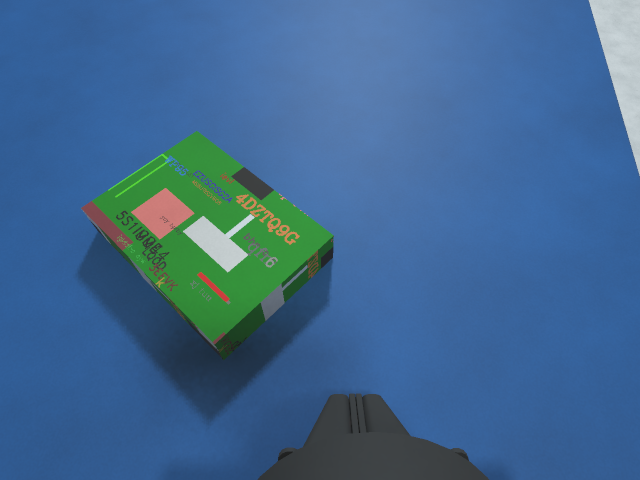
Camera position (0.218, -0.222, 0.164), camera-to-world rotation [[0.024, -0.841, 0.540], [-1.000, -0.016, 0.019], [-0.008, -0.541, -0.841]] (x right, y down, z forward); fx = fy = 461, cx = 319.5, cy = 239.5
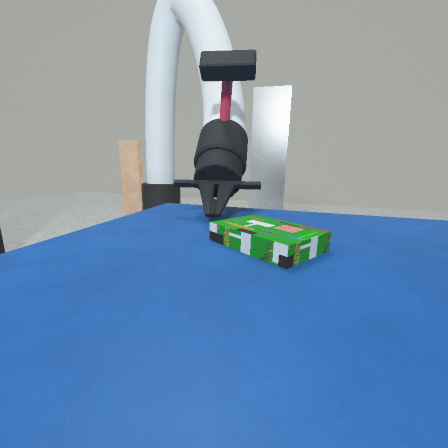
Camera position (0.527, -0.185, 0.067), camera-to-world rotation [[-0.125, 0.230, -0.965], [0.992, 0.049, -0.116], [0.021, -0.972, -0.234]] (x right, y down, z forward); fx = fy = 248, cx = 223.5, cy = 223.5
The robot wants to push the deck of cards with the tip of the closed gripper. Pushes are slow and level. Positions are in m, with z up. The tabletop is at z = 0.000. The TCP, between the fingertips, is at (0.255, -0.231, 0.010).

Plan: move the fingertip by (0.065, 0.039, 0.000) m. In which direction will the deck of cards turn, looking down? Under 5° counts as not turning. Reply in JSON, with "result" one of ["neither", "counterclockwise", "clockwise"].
{"result": "counterclockwise"}
